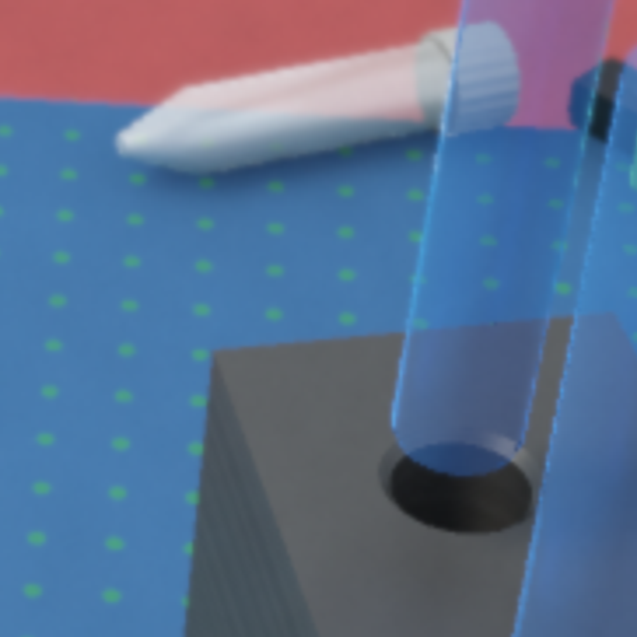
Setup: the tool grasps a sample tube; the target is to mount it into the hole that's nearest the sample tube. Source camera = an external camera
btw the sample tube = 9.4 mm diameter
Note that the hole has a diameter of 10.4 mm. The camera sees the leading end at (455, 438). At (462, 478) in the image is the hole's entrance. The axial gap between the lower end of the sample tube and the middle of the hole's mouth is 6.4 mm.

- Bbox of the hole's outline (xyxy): [391, 433, 533, 525]
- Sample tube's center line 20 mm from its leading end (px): (499, 205)
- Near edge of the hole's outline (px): (454, 524)
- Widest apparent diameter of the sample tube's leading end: 120 px
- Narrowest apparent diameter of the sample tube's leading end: 72 px
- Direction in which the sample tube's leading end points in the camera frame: [-0.01, 0.74, 0.68]
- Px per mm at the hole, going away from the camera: 8.8
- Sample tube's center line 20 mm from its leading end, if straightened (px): (494, 210)
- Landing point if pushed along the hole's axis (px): (444, 505)
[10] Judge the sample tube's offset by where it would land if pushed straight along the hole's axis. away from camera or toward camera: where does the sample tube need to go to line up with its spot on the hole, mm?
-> away from camera, 3.3 mm
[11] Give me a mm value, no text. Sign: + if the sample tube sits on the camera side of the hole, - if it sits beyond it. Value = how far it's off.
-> 3.3
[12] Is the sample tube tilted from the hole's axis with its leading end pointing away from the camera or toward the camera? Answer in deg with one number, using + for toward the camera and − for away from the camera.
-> +2
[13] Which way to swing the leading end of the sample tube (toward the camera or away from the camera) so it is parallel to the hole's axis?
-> Away
